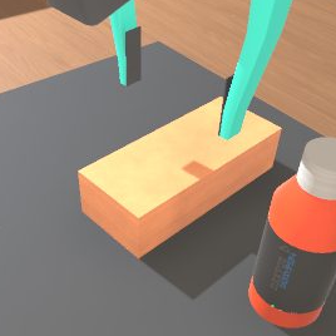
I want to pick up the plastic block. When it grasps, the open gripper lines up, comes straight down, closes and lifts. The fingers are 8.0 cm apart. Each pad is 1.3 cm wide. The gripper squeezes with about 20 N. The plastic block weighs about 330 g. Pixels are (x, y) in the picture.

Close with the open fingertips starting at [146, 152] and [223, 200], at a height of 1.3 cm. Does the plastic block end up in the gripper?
Yes.
